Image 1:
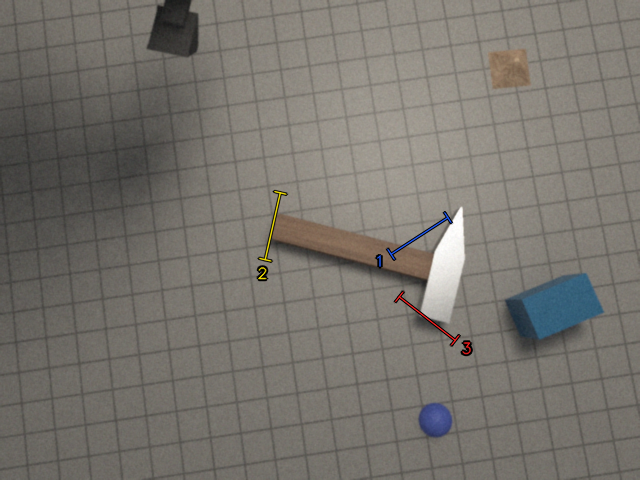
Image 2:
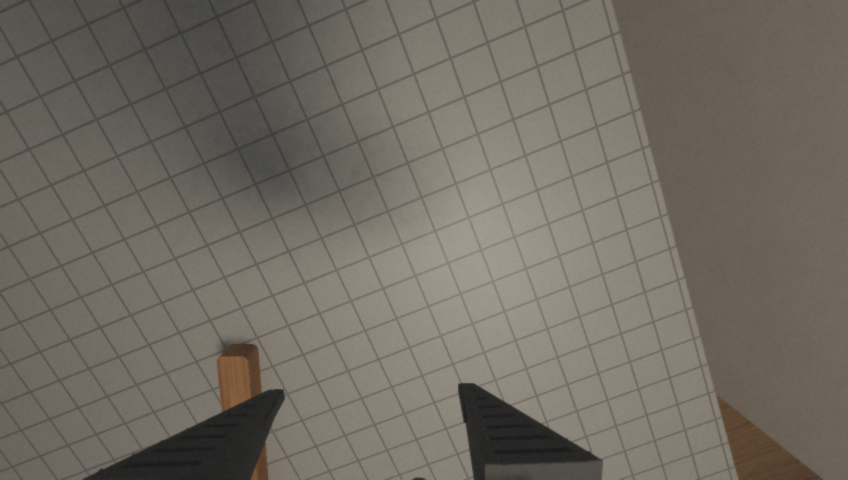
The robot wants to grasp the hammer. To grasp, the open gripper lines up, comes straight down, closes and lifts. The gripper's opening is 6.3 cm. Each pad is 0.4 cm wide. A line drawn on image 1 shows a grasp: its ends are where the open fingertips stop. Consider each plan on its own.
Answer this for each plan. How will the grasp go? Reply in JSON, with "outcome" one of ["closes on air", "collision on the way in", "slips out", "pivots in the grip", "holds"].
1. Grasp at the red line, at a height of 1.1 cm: {"outcome": "slips out"}
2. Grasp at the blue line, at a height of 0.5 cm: {"outcome": "collision on the way in"}
